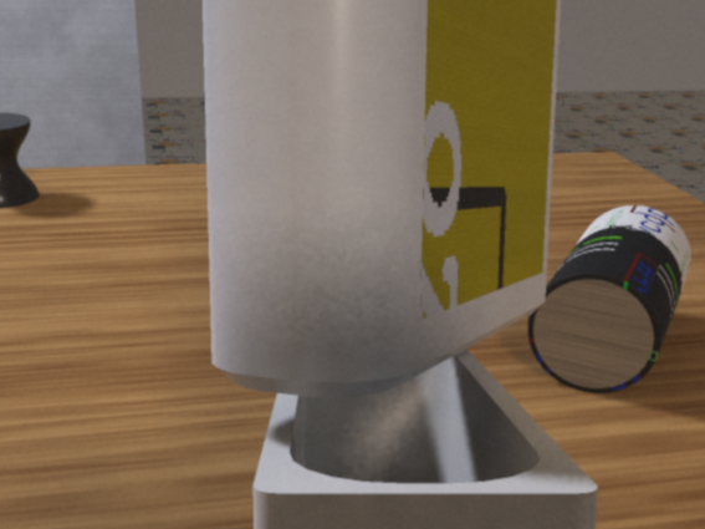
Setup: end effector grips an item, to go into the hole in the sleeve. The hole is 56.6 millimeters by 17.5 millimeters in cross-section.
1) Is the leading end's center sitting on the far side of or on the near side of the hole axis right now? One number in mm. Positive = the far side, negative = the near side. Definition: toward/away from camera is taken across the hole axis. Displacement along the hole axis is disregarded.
4.5
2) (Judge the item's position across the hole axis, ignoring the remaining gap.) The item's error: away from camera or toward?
Away from the camera.
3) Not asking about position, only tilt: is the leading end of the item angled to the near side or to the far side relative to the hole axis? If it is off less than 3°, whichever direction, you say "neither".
neither
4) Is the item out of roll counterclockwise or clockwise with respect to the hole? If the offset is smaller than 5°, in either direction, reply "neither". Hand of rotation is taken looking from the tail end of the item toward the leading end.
clockwise
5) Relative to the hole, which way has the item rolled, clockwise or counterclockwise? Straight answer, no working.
clockwise
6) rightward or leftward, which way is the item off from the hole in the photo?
rightward
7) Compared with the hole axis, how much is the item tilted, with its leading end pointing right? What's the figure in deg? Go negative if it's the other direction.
-0.2
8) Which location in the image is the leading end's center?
(411, 338)
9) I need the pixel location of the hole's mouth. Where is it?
(392, 390)
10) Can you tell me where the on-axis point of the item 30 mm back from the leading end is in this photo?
(418, 11)
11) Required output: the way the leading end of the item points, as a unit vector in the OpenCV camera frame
[0.00, 0.98, 0.21]
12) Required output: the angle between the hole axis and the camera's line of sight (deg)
78.2°
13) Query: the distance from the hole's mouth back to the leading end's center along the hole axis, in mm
4.3 mm
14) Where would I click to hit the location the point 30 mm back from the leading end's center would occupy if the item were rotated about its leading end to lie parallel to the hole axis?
(417, 13)
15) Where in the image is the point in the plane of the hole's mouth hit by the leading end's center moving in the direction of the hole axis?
(411, 381)
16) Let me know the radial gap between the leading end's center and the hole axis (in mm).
4.8 mm
